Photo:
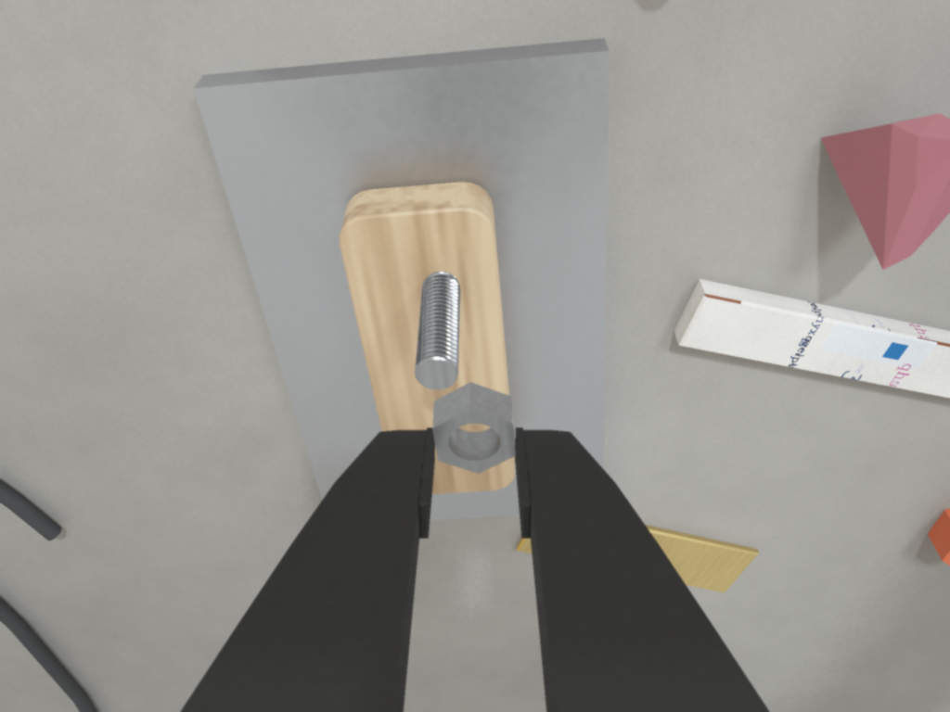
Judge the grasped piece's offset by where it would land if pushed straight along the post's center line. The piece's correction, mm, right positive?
-6.8 mm
